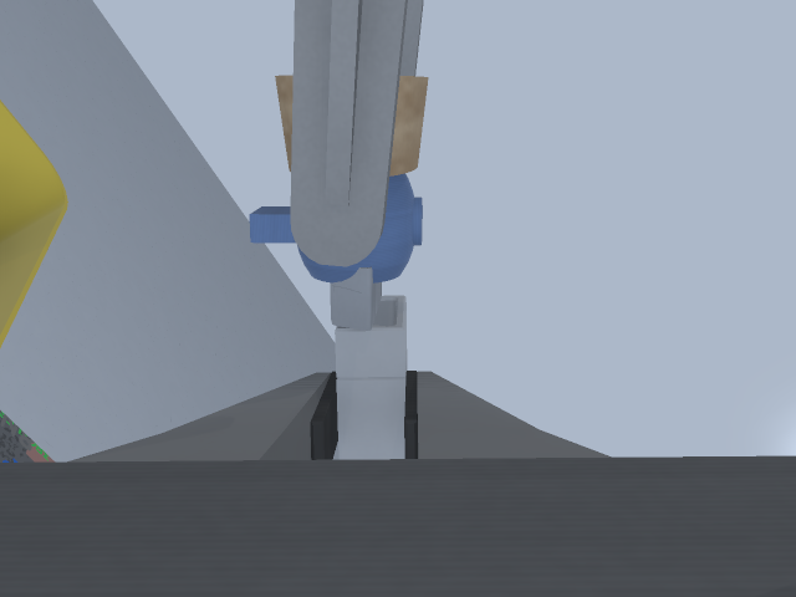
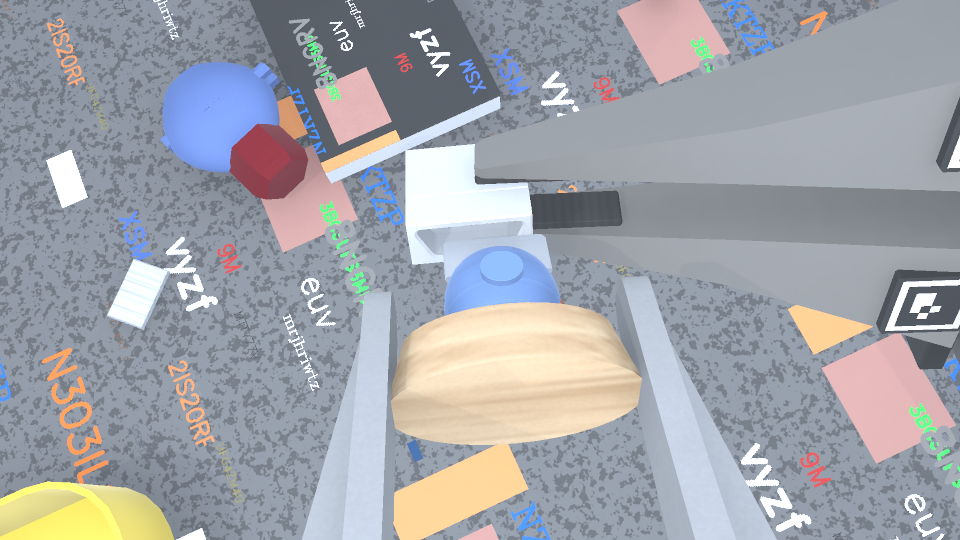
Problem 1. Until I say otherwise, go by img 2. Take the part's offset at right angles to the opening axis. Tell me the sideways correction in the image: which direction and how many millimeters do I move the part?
Left, 4.3 mm
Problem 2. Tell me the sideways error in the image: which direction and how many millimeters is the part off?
Right, 4.3 mm
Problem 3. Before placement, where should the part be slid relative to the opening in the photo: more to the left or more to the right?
It should be slid more to the left.
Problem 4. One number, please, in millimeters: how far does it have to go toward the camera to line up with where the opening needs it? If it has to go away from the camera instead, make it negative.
+2.5 mm
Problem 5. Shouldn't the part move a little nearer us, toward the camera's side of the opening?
Yes
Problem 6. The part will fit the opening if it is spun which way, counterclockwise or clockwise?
counterclockwise
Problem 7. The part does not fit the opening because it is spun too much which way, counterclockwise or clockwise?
clockwise
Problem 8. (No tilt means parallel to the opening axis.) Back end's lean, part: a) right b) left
a
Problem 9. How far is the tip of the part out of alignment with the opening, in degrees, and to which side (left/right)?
1.9 degrees, left
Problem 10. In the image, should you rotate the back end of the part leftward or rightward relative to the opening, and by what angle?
Leftward, 1.9°
